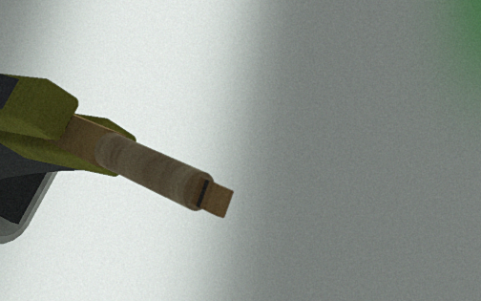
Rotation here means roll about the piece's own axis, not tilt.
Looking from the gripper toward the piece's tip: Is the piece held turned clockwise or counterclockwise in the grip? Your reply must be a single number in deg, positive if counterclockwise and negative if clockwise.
-13
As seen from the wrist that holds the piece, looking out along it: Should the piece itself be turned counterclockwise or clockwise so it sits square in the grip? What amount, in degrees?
13° counterclockwise
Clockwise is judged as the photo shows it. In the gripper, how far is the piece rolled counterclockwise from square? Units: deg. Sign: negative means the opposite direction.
13
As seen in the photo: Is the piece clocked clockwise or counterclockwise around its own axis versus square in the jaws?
Counterclockwise
